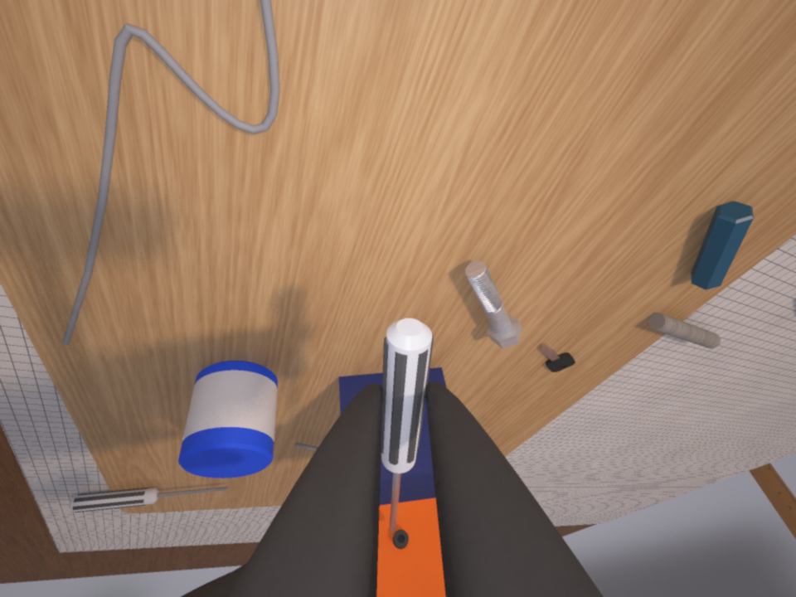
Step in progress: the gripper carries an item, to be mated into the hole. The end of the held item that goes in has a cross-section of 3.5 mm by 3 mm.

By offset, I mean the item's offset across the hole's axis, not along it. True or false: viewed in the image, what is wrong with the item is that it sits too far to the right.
False

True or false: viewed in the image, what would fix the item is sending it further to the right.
True

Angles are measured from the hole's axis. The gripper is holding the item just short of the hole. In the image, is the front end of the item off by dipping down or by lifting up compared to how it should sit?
down

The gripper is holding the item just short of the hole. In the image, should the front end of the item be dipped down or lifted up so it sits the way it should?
up

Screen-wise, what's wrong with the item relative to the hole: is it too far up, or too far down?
It's too far up on the screen.

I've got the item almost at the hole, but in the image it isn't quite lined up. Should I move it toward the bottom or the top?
bottom
